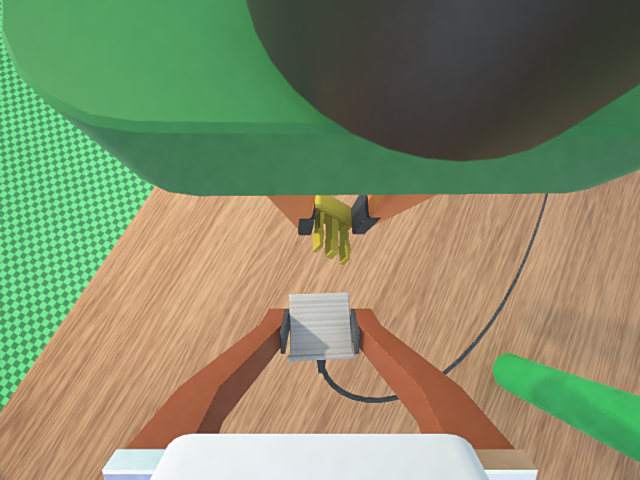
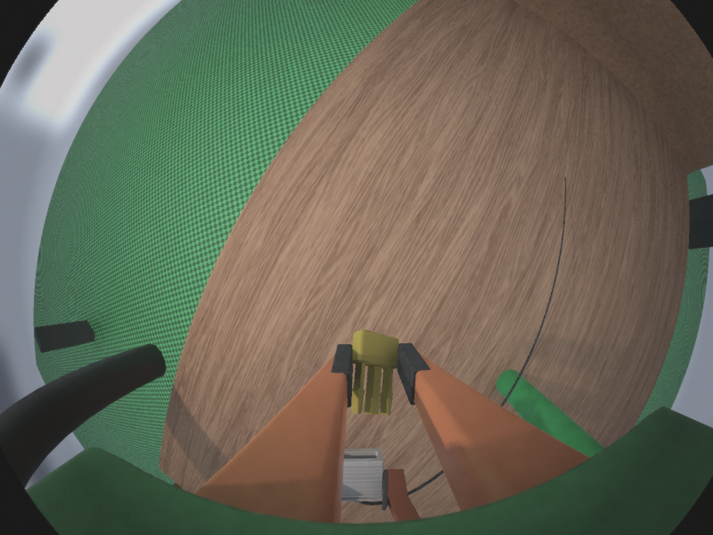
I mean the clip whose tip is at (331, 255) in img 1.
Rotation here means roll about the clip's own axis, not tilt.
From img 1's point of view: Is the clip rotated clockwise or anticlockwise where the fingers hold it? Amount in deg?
32° clockwise
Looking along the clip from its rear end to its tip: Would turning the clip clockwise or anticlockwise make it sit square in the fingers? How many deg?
32° clockwise
